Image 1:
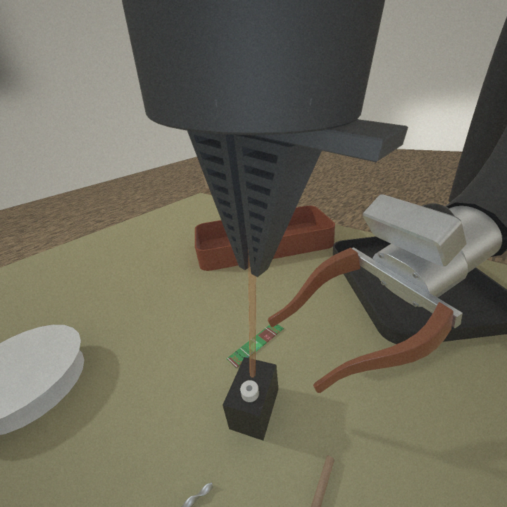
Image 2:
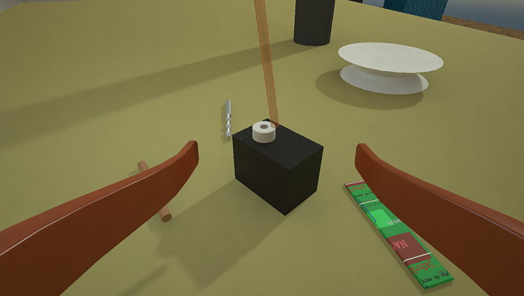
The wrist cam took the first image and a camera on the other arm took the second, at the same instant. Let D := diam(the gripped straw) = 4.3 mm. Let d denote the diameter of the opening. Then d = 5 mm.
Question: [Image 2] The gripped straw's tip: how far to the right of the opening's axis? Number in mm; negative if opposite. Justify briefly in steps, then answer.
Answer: Tip at [275, 125], opening at [264, 126]
Gap along the axis ≈ 4.2 mm
Pushed straight in, it lands at [274, 132]
Its miss has a component of 11.0 px to the right
Scale that way ≈ 1.79 px/mm
Offset = 11.0 / 1.79 = 6.1 mm
Answer: +6.1
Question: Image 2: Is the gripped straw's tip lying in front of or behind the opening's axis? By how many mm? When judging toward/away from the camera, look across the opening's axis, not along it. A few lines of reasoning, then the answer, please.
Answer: Image 2: tip at [275, 125], opening at [264, 126]
Image 1: tip at [252, 374], opening at [249, 388]
Let g be the gap along the axis, d the offset away from image 2's camera, and s the offset to the right in image 2
s ≈ 6.1 mm
In image 2 it looks 0.4 mm out along the axis: 0.86 g + 0.51 d - 0.01 s = 0.4
In image 1 it looks 4.3 mm across the axis (right is positive): -0.97 d - 0.25 s = 4.3
Solving: g = 4.1 mm, d = -6.0 mm
Answer: 6.0 mm in front
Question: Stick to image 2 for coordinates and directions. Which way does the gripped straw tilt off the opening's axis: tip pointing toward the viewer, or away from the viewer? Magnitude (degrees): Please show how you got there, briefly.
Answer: If it were straight, the gripped straw would be seen about 59° from end-on
It's seen about 57° from end-on
Its rear end leans 59 - 57 = 2° toward the viewer, so its tip points away from the viewer
Answer: 2° away
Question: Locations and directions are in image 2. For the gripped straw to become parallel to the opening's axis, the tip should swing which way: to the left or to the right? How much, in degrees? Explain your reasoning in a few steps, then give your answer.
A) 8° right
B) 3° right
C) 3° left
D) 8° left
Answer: Tip at [275, 125]
50 mm back along its center line: [262, 29]
If it were straight, that would be at [278, 27]
The difference has a component of 15.8 px to the left
At about 2.31 px/mm, that's 15.8 / 2.31 = 6.8 mm
Its rear end leans asin(6.8 / 50) = 8° that way, so its tip points to the right
Answer: D
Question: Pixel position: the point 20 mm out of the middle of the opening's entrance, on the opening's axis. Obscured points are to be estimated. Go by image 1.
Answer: [246, 371]
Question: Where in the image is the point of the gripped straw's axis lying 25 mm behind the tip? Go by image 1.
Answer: [252, 355]
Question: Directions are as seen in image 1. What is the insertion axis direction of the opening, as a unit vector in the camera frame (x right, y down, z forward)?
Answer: [0.10, 0.86, 0.50]
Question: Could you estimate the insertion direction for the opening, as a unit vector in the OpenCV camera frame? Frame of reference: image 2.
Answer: [0.00, 0.82, 0.58]
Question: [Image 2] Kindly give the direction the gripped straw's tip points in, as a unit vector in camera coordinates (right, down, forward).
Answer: [0.13, 0.78, 0.61]
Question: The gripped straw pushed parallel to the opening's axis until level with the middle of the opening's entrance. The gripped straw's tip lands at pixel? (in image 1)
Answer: [253, 378]
